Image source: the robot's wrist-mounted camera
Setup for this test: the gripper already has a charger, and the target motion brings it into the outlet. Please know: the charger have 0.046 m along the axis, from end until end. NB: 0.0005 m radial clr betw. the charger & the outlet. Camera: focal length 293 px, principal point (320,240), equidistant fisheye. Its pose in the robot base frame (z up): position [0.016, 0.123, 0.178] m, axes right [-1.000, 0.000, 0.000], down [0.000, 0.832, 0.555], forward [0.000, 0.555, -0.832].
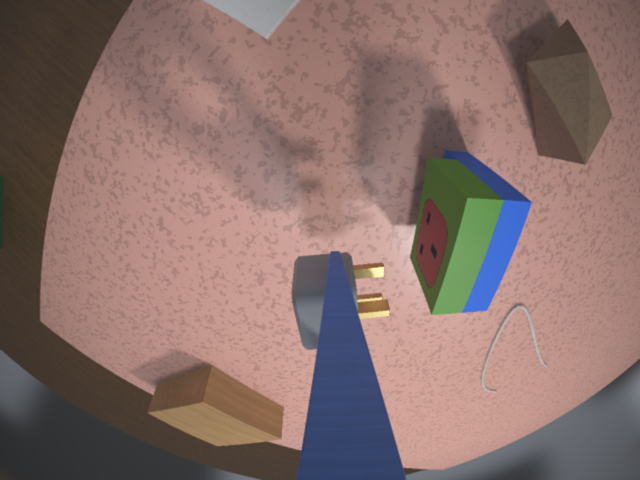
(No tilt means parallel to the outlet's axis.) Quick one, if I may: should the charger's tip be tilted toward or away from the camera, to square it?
Away
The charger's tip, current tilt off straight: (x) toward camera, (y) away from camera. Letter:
x
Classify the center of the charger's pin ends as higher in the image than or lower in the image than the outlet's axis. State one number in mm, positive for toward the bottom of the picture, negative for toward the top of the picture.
28.8
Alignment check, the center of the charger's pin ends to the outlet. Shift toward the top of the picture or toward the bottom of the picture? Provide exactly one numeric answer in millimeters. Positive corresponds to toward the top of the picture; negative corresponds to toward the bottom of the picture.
28.8
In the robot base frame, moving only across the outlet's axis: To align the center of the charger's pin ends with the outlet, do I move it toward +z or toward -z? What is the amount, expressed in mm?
24.1 mm -z
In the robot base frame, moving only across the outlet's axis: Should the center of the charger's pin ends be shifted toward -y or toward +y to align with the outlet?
-y
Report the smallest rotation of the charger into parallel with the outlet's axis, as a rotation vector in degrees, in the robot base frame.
[0, 1, -6]
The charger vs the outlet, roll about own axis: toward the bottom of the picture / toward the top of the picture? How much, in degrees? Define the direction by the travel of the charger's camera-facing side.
0 degrees
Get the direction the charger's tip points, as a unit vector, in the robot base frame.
[-1.00, -0.10, -0.01]
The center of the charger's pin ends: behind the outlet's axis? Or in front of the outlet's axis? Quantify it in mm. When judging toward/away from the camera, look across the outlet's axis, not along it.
7.5 mm in front
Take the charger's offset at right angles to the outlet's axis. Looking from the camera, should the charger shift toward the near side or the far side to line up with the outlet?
Far side
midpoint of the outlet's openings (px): (429,243)
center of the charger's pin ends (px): (386,296)
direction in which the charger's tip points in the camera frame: [1.00, -0.09, -0.05]
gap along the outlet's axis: 27.9 mm
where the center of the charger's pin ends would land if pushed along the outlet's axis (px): (435,294)
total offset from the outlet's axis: 29.7 mm
